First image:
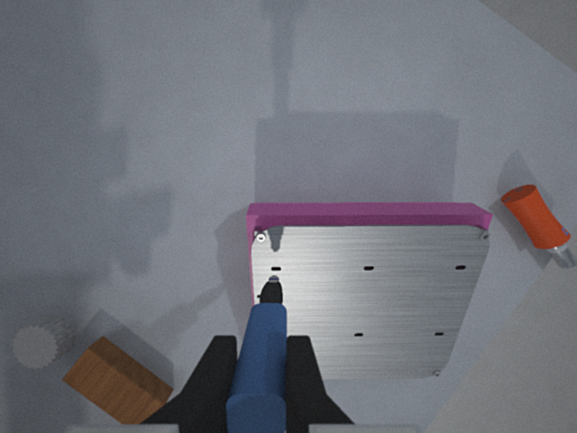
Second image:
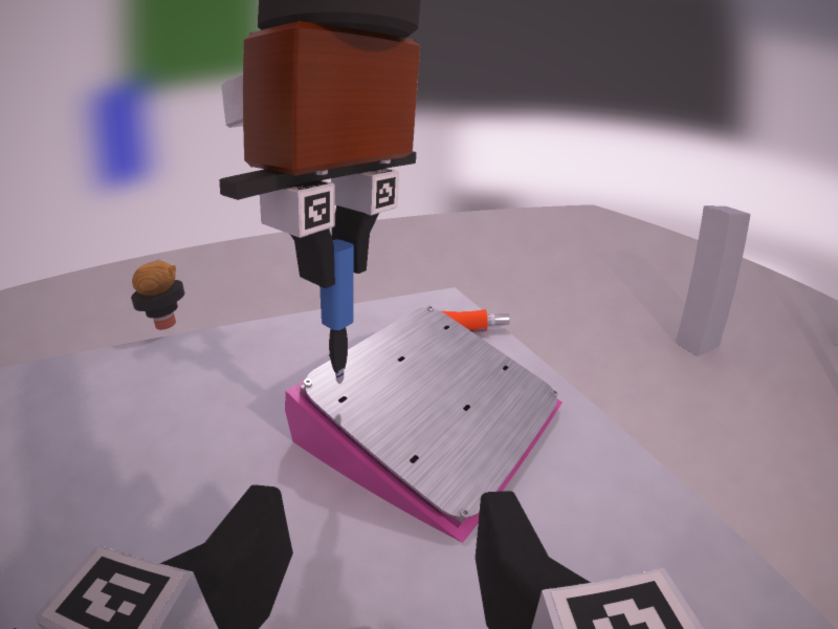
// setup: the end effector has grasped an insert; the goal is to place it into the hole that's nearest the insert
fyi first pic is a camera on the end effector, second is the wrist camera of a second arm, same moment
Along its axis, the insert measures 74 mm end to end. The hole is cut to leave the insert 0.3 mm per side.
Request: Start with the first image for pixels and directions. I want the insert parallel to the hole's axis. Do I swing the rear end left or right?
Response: right
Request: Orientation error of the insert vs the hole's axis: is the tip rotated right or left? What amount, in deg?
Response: 2 degrees right
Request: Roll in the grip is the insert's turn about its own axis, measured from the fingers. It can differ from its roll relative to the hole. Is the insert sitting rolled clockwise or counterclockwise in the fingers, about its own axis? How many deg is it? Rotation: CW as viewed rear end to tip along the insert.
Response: Can't tell exactly from this view: somewhere between 24 degrees clockwise and 4 degrees counterclockwise. A closer look or another angle would help.
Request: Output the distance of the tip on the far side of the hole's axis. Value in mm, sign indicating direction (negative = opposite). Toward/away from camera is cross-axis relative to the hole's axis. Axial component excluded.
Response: -3.2
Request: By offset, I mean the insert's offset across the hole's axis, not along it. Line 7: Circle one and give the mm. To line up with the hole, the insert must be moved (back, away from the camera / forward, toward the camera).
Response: Back, away from the camera, 3.2 mm
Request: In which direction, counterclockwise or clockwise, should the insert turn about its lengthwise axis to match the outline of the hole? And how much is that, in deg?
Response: Hard to tell from this view: somewhere between 8 degrees clockwise and 20 degrees counterclockwise. I'd look again from closer, or from another side.
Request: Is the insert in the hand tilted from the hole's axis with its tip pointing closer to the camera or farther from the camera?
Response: farther
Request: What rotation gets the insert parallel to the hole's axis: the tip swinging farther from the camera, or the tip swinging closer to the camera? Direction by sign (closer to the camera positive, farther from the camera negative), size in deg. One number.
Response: 13
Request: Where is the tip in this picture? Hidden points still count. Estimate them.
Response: (274, 276)
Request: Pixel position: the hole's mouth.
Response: (276, 268)
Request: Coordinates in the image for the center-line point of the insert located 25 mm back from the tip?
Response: (271, 302)
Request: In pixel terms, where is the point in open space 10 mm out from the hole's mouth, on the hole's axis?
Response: (275, 280)
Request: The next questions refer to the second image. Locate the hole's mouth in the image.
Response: (342, 399)
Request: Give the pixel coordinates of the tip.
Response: (340, 382)
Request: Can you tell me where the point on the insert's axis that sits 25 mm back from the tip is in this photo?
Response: (338, 342)
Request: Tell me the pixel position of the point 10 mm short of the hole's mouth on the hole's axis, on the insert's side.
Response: (345, 387)
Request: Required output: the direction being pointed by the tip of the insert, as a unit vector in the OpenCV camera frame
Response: [-0.07, 0.86, 0.50]
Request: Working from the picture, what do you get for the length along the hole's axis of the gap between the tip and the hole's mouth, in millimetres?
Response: 10.6
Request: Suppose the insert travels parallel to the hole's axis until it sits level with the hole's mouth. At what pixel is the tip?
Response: (337, 396)
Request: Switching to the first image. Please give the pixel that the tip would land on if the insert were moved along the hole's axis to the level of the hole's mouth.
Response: (275, 263)
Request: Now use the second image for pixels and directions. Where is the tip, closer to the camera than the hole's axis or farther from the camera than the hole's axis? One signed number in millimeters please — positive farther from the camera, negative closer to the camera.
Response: 1.5
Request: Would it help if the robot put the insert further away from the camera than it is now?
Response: No
